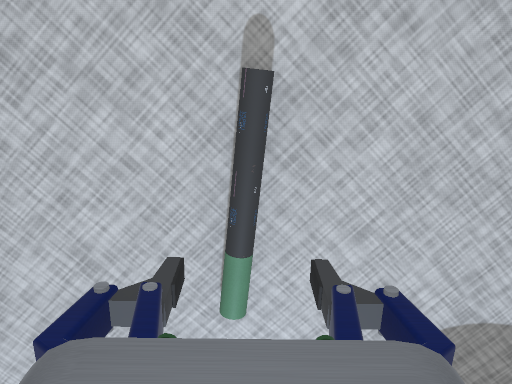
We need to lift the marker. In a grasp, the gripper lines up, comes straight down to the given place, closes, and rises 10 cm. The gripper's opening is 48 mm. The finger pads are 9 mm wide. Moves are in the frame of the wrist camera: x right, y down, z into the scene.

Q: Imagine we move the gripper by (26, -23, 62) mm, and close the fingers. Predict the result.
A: A finger hits the marker on the way in.

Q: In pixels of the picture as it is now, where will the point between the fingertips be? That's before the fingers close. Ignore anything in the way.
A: (298, 204)

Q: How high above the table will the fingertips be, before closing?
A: 11 mm
